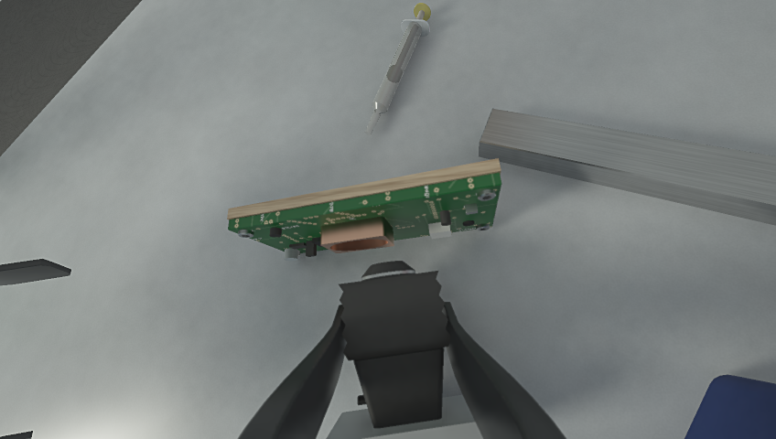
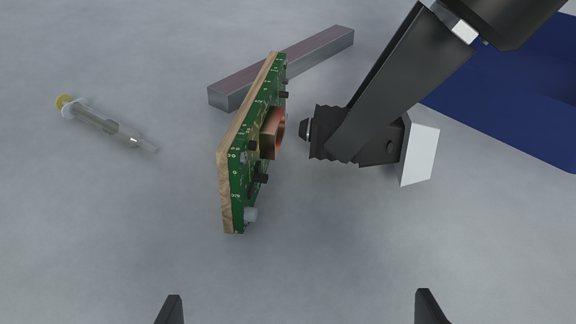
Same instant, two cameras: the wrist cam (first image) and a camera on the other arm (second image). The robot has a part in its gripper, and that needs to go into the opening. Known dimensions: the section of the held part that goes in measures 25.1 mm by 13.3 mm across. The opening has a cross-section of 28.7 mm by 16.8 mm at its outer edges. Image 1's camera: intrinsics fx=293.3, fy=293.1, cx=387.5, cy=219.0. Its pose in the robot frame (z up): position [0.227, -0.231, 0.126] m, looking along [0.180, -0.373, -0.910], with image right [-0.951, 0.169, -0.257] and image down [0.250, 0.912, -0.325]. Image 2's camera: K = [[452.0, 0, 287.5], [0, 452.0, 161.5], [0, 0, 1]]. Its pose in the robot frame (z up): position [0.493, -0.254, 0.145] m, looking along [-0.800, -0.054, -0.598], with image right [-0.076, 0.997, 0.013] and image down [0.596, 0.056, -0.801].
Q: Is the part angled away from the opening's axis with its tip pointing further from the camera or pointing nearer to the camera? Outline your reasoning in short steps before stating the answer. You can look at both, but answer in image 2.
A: If it were straight, the part would be seen about 83° from end-on
It's seen about 87° from end-on
Its tail end leans 87 - 83 = 4° further from the camera, so its tip points nearer to the camera
So: Nearer

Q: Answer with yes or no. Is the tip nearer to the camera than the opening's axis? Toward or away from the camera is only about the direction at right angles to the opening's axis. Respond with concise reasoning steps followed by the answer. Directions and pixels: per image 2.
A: Image 2: tip at (299, 128), opening at (280, 133)
Image 1: tip at (386, 263), opening at (358, 245)
Let g be the gap along the axis, d the offset away from image 2's camera, and s the offset downward in image 2
s ≈ -4.1 mm
In image 2 it looks 11.5 mm out along the axis: 0.99 g + 0.16 d = 11.5
In image 1 it looks 12.8 mm across the axis (right is positive): 0.97 d - 0.23 s = 12.8
Solving: g = 9.6 mm, d = 12.2 mm
So: No

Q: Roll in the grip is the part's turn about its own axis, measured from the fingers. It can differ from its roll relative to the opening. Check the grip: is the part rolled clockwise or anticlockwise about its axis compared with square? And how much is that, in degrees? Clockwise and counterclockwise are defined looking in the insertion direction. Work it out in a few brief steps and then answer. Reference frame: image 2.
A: Across its tip, its midline runs from (299, 134) to (300, 122)
Square in the fingers, that would run from (299, 134) to (300, 122)
So it's rolled about 0°
So: 0 degrees

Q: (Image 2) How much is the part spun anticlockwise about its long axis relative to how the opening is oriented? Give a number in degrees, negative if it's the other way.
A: -14

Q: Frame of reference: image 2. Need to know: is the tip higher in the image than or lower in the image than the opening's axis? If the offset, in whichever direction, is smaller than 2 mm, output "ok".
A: Higher
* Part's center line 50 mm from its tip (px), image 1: (402, 383)
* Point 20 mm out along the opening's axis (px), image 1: (359, 287)
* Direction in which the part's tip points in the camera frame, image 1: [-0.13, -0.93, 0.34]
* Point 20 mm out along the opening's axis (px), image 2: (313, 136)
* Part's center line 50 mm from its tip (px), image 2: (381, 136)
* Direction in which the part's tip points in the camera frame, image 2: [-0.99, -0.10, 0.08]
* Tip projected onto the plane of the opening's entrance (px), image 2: (284, 126)
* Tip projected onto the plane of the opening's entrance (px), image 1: (385, 243)
